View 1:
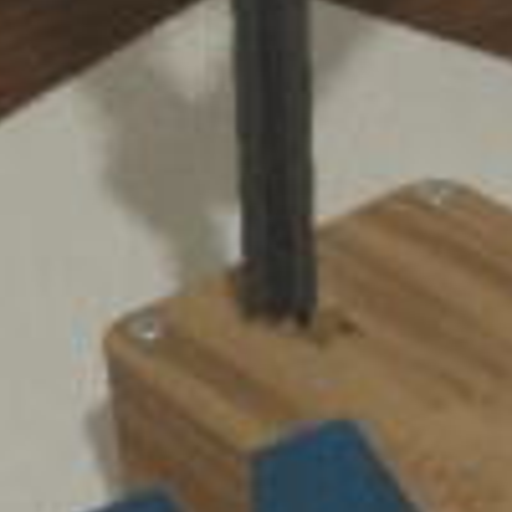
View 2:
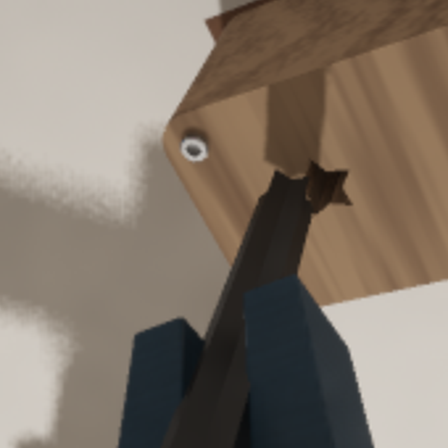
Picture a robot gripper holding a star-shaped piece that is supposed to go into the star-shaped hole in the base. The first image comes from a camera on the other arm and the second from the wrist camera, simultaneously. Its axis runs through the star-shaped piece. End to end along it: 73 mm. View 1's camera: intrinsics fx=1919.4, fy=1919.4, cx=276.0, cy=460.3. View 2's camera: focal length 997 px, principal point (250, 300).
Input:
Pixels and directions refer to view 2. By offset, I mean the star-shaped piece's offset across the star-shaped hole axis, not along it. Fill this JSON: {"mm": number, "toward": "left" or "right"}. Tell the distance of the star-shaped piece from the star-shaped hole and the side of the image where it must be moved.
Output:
{"mm": 4, "toward": "right"}

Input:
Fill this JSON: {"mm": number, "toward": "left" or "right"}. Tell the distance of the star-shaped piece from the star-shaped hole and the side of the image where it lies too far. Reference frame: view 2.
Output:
{"mm": 4, "toward": "left"}

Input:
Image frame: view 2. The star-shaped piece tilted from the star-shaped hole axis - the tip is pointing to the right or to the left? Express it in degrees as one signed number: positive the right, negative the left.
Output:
-2

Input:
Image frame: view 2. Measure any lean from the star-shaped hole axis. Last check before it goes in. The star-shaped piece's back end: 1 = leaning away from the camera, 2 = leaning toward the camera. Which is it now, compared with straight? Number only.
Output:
2

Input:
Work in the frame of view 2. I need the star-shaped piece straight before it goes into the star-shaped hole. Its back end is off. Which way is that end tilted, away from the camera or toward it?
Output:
Toward the camera.
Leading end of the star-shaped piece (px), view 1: (280, 309)
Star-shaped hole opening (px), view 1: (321, 326)
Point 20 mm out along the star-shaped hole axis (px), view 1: (309, 173)
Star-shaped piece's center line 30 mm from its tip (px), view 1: (271, 45)
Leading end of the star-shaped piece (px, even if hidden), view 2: (288, 193)
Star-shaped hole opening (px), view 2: (322, 187)
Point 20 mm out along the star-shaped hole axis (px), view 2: (294, 268)
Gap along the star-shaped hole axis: 3 mm
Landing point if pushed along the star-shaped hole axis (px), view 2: (293, 182)
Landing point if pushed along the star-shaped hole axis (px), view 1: (282, 332)
